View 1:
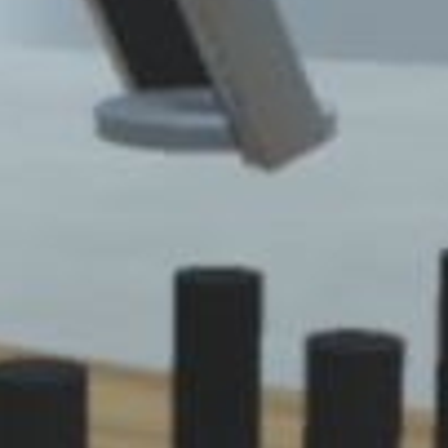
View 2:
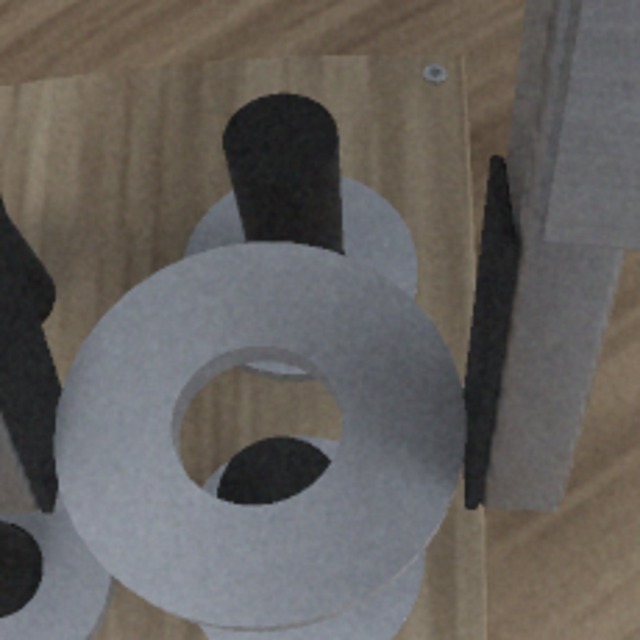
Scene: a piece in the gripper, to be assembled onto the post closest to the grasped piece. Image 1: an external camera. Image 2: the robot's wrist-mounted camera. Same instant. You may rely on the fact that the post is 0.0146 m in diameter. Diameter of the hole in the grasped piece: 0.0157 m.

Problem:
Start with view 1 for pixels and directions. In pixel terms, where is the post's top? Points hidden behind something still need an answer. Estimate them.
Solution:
(218, 274)

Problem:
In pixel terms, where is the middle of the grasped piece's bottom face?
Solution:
(215, 133)

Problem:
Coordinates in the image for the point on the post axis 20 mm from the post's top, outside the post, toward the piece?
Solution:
(220, 151)

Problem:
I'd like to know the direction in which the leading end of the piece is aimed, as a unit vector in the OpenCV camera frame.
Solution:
[-0.02, 0.97, 0.24]

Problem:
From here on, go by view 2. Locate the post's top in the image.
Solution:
(279, 496)

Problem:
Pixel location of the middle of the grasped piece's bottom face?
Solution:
(260, 436)

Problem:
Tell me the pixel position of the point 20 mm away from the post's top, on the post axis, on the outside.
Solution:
(263, 452)

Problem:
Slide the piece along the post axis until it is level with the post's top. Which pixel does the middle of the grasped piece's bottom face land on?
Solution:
(279, 489)

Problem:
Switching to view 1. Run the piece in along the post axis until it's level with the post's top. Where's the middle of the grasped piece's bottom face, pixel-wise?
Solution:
(213, 274)

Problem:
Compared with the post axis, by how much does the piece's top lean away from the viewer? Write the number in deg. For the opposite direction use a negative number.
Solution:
-0.8

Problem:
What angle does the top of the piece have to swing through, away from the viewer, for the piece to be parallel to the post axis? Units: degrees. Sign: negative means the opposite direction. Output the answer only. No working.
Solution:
0.8
